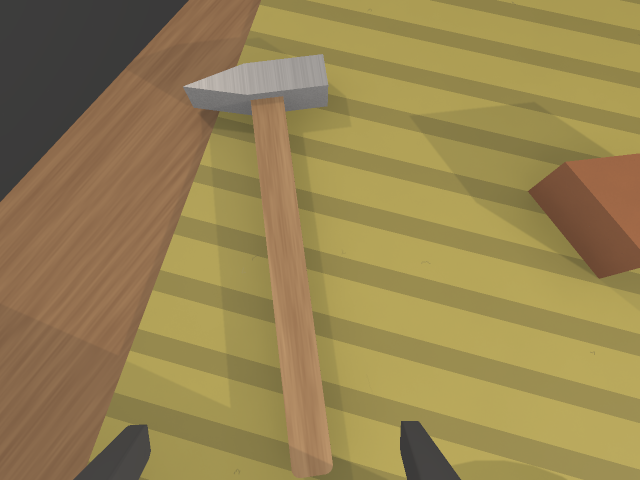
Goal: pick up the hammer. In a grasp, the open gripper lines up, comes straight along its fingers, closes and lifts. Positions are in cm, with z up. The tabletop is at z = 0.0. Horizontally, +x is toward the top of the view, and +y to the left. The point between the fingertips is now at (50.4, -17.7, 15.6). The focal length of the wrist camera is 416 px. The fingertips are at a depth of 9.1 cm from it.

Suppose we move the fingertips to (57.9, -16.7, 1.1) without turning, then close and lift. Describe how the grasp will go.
It swings in the fingers, since they grip too far from its center of mass.

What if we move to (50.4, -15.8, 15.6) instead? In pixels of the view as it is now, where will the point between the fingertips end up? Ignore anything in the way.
(190, 436)

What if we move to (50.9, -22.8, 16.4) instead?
(522, 414)

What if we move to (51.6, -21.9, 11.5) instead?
(419, 369)

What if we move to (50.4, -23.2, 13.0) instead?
(480, 418)

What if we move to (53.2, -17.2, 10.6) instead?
(277, 321)
